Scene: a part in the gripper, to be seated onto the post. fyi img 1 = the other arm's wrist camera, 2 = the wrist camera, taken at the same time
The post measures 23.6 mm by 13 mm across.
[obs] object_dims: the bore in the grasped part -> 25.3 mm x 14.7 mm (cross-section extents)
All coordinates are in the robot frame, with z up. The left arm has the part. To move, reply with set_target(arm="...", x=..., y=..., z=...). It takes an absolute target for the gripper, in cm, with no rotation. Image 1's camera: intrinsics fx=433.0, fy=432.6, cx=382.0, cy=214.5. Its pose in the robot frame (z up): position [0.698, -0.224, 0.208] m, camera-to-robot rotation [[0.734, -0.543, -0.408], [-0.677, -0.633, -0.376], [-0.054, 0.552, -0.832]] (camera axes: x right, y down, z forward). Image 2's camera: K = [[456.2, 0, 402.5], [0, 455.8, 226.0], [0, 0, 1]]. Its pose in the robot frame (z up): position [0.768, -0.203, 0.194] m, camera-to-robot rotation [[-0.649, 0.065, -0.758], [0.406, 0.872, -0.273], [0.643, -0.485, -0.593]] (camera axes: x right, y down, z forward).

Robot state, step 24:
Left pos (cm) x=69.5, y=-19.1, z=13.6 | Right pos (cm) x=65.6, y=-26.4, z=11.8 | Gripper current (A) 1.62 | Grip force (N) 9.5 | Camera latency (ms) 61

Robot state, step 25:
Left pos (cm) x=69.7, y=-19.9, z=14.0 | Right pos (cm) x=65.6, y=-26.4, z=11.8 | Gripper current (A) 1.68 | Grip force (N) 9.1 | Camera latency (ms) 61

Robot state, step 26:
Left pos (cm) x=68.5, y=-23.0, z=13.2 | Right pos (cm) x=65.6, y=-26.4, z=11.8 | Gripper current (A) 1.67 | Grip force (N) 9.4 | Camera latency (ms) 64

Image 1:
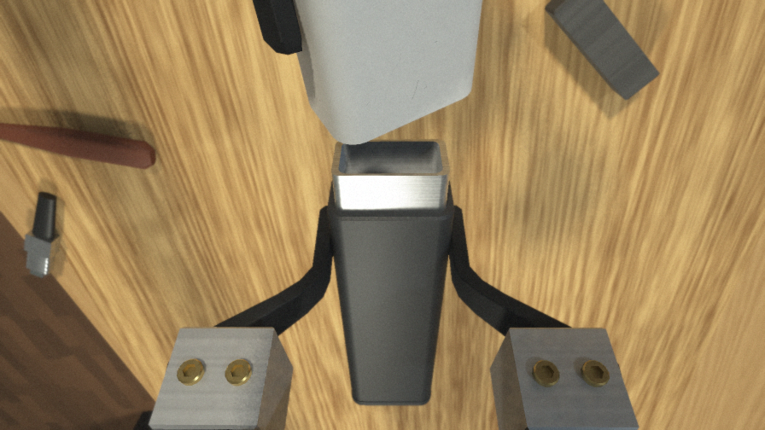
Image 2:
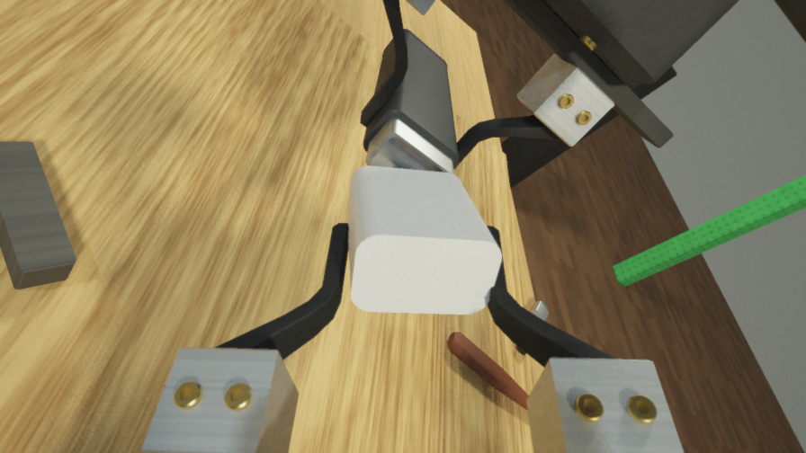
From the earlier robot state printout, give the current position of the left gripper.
x=68.5, y=-23.0, z=13.2

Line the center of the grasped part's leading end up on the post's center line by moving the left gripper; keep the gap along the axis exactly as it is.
set_target(arm="left", x=68.5, y=-23.0, z=13.4)

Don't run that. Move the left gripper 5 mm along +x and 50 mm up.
set_target(arm="left", x=69.0, y=-23.0, z=18.2)
